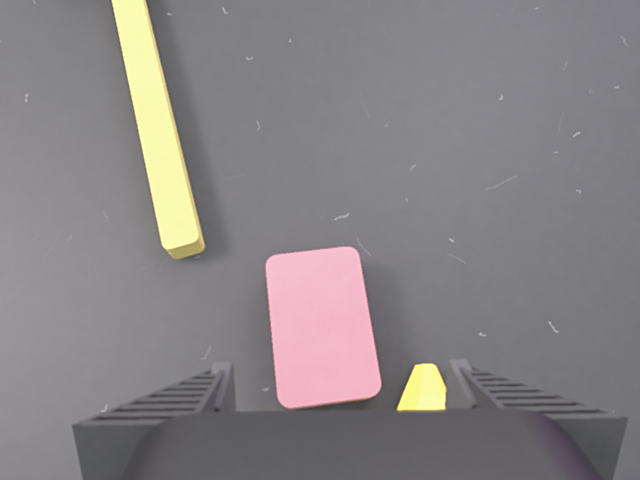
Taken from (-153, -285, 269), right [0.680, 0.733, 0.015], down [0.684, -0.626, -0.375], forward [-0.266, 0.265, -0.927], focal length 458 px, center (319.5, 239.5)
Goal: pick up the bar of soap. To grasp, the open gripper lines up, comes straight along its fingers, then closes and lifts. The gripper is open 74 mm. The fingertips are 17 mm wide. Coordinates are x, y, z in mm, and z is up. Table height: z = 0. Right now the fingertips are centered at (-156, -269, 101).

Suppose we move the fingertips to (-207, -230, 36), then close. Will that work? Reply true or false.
false
